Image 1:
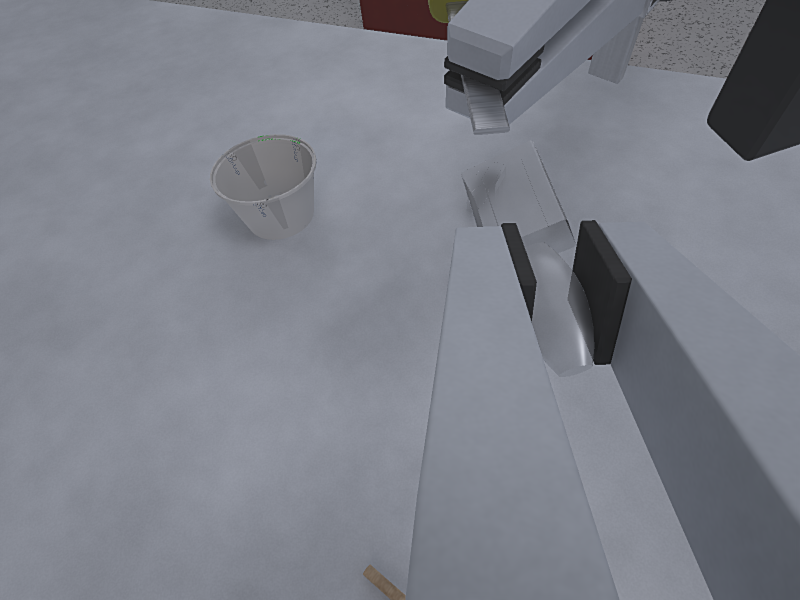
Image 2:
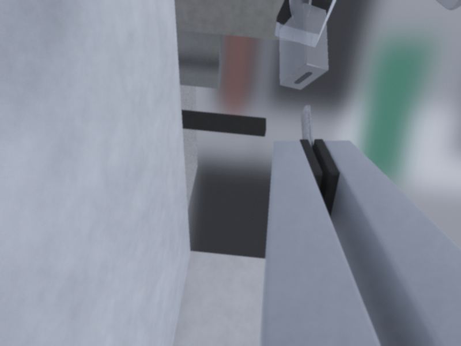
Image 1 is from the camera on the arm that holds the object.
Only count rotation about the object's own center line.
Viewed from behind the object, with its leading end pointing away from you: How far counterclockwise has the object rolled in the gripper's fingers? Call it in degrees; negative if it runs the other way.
24
